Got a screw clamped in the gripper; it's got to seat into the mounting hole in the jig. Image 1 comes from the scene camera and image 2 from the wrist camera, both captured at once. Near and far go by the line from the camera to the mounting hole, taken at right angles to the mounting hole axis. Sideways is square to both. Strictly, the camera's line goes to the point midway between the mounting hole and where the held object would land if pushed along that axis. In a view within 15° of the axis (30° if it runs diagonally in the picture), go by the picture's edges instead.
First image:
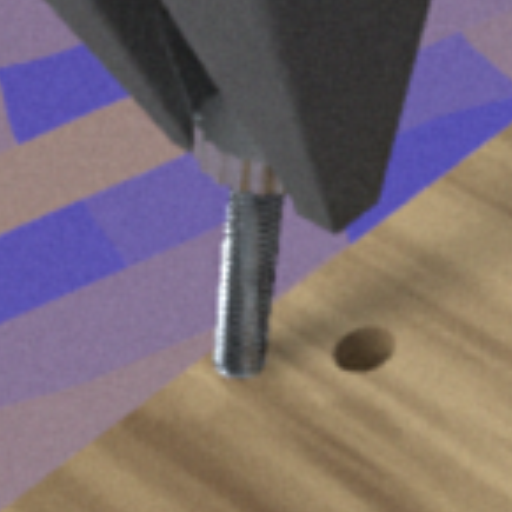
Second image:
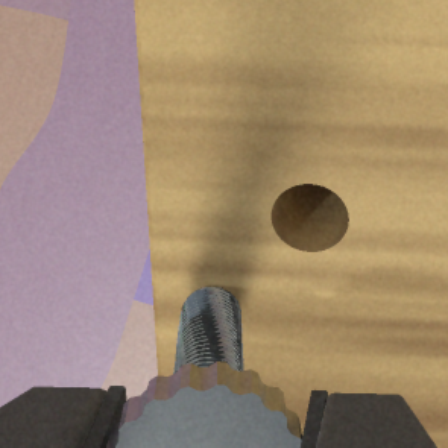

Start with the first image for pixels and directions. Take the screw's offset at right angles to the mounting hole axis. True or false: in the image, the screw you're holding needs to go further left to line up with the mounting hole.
False
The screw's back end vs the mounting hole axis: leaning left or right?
Right
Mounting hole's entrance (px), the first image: (364, 349)
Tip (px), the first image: (239, 363)
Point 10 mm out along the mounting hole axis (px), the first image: (340, 277)
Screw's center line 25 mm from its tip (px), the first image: (260, 164)
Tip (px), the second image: (210, 313)
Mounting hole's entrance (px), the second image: (310, 218)
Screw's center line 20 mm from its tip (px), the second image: (207, 413)
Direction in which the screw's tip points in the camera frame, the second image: [-0.19, -0.11, 0.98]
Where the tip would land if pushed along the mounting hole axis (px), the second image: (212, 307)
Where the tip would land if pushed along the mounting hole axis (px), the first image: (241, 369)
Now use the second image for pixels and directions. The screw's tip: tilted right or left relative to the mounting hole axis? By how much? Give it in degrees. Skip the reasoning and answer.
Left, 6°
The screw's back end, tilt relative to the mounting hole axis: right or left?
Right
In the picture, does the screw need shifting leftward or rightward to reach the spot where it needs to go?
It needs shifting rightward.
